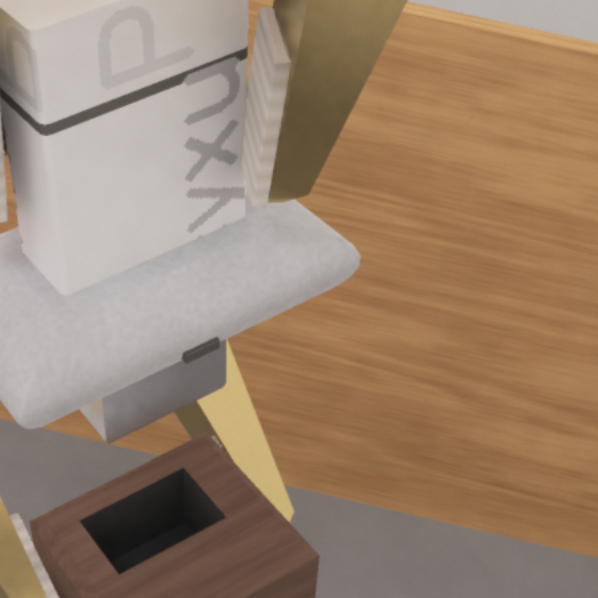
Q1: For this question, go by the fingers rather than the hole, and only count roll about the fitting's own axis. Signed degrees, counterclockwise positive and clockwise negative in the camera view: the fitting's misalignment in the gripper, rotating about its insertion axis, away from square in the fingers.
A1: 25°
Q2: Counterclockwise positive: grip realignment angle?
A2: -25°
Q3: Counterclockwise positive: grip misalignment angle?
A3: +25°
